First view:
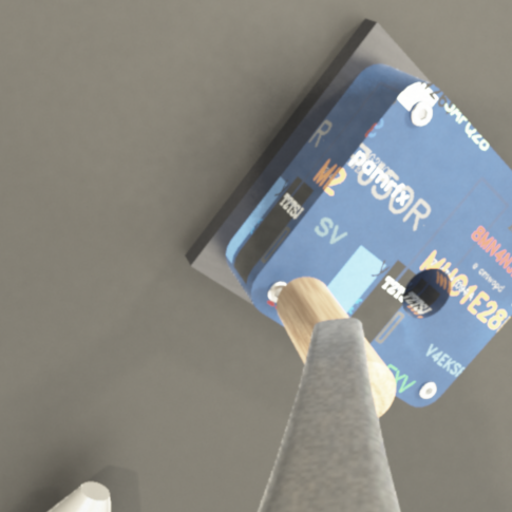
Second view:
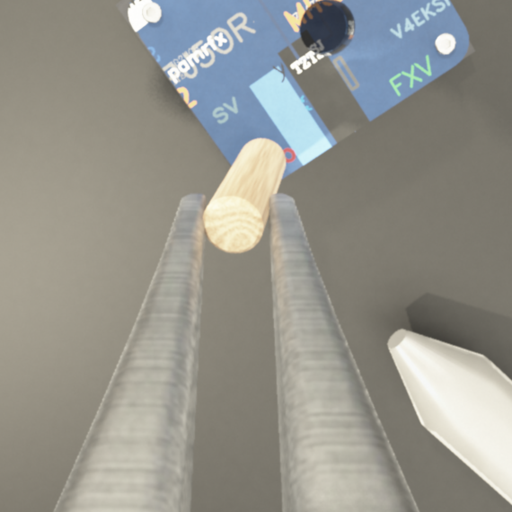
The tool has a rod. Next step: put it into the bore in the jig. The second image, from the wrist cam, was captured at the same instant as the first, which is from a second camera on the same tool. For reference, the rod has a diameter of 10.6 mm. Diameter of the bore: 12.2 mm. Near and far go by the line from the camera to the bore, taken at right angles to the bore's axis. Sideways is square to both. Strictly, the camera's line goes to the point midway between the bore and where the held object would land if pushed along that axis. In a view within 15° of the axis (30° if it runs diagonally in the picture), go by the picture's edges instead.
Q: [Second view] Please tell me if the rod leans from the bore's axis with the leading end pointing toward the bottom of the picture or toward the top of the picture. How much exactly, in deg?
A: Up, 5°
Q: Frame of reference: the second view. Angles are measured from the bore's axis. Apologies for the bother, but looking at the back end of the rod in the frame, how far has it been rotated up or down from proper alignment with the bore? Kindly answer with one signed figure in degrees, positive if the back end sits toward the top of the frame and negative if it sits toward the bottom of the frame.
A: -5°
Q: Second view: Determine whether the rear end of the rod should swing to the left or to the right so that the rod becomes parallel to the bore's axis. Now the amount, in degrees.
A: Right, 7°
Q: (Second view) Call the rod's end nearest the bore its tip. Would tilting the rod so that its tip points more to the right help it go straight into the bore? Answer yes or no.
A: no
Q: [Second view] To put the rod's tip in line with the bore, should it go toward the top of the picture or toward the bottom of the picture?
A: Up
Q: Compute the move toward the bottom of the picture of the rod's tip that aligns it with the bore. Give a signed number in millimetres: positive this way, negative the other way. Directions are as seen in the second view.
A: -28.8
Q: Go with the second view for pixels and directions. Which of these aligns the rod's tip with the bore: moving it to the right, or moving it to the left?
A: Right
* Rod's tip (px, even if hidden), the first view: (303, 302)
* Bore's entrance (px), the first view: (427, 293)
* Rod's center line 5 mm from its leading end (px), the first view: (309, 312)
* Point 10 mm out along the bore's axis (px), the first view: (450, 314)
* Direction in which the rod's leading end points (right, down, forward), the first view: [-0.28, -0.44, 0.85]
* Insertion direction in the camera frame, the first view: [-0.40, -0.51, 0.76]
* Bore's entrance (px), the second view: (327, 27)
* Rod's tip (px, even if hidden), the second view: (262, 160)
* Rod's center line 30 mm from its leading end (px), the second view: (239, 210)
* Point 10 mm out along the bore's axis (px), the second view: (331, 27)
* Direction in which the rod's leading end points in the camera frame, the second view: [0.18, -0.37, 0.91]
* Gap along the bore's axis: 6.3 mm
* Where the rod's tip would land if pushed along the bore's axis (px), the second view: (263, 154)
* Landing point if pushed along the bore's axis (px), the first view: (291, 288)
